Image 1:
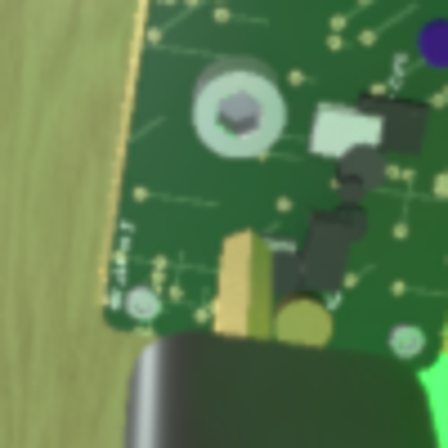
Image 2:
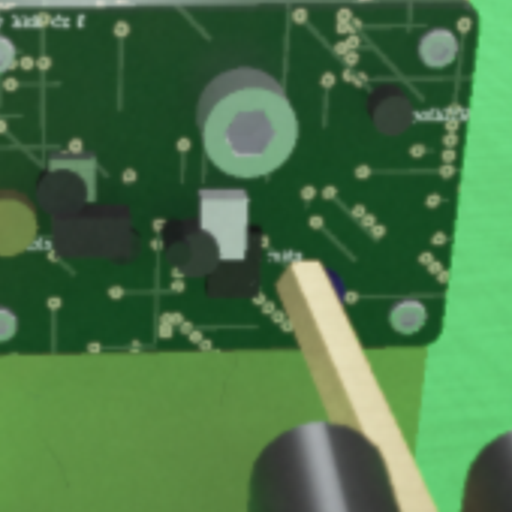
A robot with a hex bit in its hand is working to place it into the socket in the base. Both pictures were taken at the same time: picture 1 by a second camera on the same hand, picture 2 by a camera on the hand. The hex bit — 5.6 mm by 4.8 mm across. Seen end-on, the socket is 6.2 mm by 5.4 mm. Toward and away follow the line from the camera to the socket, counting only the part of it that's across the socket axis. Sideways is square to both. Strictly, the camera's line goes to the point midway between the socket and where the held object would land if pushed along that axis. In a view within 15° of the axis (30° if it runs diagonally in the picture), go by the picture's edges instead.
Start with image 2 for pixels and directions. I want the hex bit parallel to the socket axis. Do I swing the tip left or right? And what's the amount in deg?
Right, 1°
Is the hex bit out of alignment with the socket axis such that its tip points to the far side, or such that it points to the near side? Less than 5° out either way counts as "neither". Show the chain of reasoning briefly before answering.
Tip at x=302, y=283
30 mm back along its center line: x=361, y=418
If it were straight, that would be at x=360, y=431
The difference has a component of 11.5 px to the near side
At about 9.83 px/mm, that's 11.5 / 9.83 = 1.2 mm
Its rear end leans asin(1.2 / 30) = 2° that way, so its tip points to the far side
Final answer: neither
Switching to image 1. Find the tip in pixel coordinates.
x=246, y=253
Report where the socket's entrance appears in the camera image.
x=239, y=115
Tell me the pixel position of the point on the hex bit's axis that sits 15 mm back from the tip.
x=243, y=313
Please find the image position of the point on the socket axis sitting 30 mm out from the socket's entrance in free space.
x=244, y=201
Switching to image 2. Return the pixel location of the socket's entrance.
x=250, y=133
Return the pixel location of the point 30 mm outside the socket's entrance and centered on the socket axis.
x=290, y=232
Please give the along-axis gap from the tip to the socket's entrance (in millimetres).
42.9 mm
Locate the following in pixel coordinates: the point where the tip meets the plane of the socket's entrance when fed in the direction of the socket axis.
x=243, y=133
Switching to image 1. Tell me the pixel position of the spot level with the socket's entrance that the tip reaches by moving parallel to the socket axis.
x=238, y=121
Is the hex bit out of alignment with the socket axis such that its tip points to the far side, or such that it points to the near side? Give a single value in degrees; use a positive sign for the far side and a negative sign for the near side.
0
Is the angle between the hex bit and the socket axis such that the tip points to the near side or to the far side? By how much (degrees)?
0°
